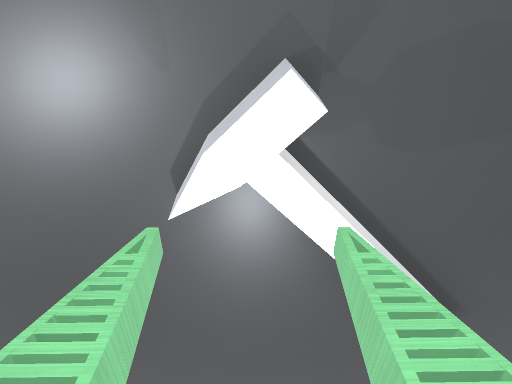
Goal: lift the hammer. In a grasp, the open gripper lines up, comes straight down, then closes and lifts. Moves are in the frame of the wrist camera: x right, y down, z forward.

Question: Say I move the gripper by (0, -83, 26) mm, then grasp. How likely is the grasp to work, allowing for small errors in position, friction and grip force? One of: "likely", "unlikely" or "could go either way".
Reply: unlikely
